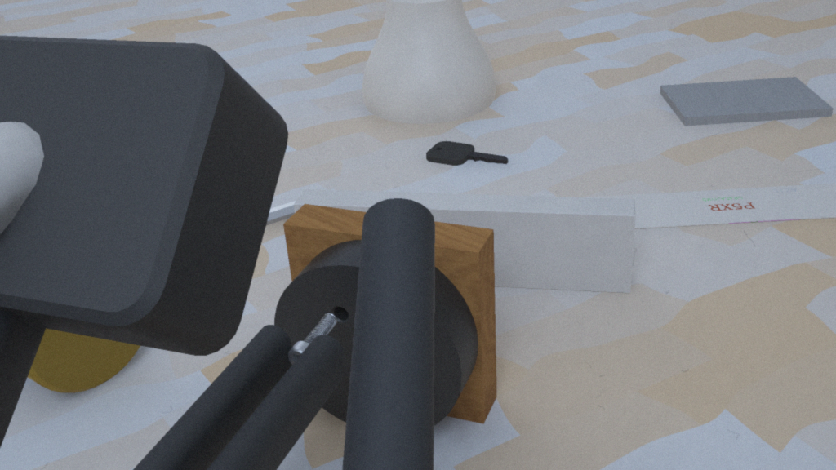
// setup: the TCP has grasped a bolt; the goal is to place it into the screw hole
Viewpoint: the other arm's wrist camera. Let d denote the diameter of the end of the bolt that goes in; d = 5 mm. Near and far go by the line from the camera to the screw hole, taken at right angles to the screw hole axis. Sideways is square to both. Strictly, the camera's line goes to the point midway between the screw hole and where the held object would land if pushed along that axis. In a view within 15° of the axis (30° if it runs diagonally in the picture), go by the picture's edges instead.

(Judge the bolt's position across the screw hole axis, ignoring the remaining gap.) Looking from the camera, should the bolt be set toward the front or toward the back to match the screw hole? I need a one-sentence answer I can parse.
It should be set toward the back.
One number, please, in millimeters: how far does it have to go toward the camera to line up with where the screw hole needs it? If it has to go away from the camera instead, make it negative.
-3.1 mm
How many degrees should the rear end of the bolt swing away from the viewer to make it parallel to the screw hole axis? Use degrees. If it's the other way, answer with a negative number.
0.0
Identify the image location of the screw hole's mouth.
(340, 314)
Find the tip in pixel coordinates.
(330, 318)
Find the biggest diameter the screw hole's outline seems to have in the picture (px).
16
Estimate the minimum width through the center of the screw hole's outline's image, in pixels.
12
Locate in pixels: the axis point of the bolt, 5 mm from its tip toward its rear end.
(324, 327)
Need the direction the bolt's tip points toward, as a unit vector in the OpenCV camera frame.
[0.37, -0.47, 0.80]
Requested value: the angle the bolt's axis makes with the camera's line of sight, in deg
44.4
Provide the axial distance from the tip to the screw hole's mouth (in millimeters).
7.8
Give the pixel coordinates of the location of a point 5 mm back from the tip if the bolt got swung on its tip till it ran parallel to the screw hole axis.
(324, 327)
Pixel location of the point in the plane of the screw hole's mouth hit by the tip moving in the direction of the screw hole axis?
(340, 306)
